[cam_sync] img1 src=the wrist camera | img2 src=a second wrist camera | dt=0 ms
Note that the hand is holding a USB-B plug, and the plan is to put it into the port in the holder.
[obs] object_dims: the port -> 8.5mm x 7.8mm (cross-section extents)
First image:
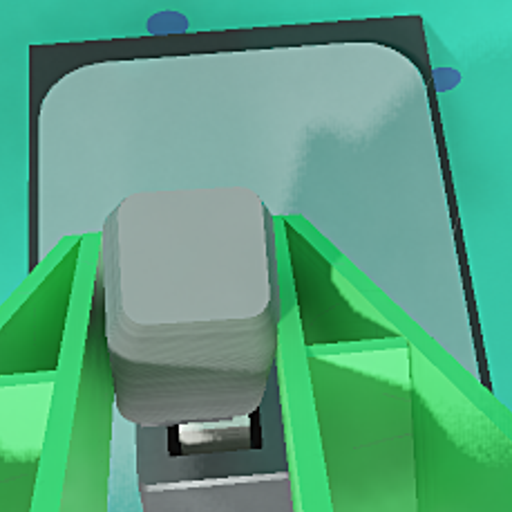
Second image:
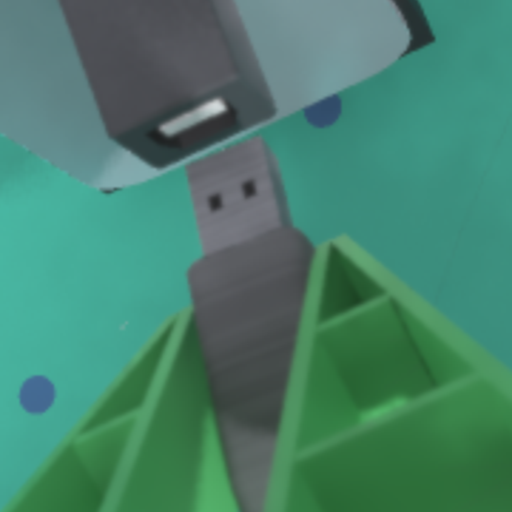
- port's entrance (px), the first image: (213, 413)
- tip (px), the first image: (184, 382)
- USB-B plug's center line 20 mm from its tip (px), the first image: (188, 330)
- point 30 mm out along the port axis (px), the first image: (193, 229)
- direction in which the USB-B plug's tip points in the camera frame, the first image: [-0.08, 0.36, 0.93]
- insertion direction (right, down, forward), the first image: [0.01, 0.62, 0.79]
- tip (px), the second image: (236, 167)
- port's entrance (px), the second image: (196, 126)
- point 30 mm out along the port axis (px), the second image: (302, 404)
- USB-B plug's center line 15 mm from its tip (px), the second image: (265, 294)
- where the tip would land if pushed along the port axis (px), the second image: (217, 118)
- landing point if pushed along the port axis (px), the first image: (188, 412)
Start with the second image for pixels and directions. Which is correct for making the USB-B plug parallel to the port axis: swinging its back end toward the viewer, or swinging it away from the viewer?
away
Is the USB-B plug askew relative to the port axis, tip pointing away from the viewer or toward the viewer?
away
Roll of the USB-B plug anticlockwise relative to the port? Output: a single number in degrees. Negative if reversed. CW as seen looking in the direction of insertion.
0
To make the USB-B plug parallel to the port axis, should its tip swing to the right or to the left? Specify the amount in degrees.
7° left
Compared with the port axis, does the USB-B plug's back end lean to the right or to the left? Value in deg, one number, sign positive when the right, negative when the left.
-7
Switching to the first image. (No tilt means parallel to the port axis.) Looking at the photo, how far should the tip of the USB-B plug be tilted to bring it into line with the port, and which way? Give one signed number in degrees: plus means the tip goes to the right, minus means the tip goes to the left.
3°
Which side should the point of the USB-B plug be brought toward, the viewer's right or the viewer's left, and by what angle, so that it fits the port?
The viewer's right, 3°
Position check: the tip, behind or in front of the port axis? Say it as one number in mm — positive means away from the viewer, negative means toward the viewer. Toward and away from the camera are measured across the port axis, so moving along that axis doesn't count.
+0.5
